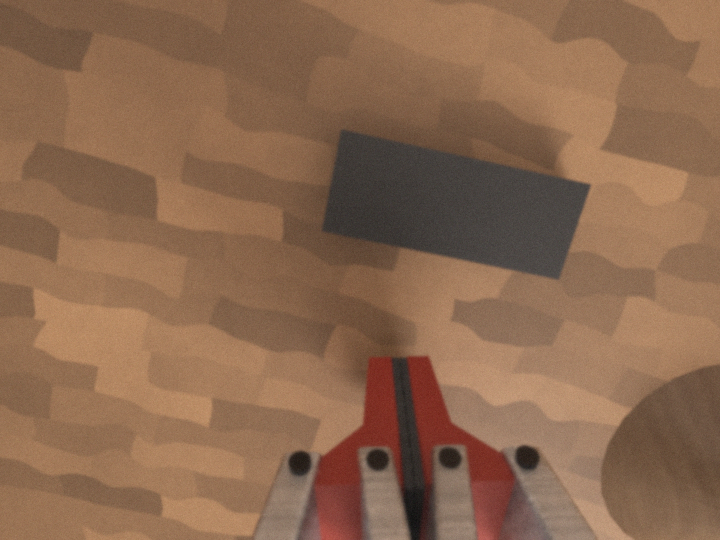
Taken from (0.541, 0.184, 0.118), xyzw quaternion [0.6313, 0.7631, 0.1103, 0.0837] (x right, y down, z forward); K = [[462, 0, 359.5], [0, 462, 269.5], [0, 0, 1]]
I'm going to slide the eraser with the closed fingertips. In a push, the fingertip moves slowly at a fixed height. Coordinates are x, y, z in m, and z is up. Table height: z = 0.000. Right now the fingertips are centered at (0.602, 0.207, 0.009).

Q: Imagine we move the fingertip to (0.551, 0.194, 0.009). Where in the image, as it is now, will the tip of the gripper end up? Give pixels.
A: (388, 192)

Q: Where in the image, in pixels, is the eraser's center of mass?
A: (449, 204)

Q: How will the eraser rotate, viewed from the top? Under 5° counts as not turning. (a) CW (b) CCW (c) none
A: a

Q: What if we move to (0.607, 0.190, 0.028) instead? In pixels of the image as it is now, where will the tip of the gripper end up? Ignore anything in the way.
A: (324, 443)

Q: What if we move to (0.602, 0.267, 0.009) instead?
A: (608, 423)

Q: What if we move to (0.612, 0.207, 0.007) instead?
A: (387, 417)

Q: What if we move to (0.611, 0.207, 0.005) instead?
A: (389, 413)

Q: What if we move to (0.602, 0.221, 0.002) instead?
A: (442, 384)
